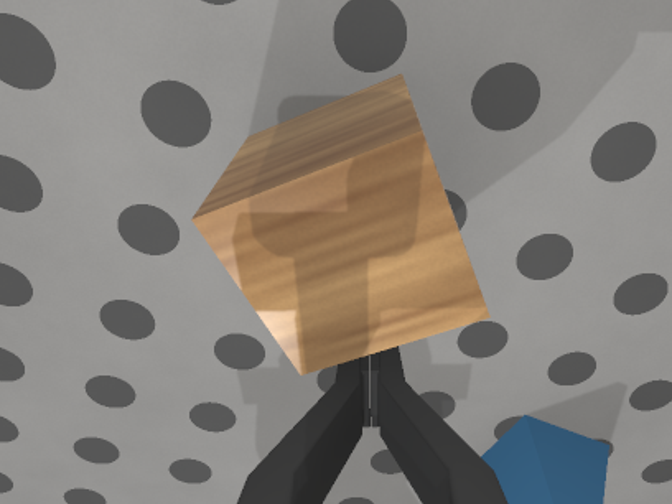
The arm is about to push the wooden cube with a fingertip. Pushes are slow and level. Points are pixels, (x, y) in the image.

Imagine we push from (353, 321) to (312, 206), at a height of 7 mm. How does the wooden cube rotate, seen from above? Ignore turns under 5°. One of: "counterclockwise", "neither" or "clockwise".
clockwise
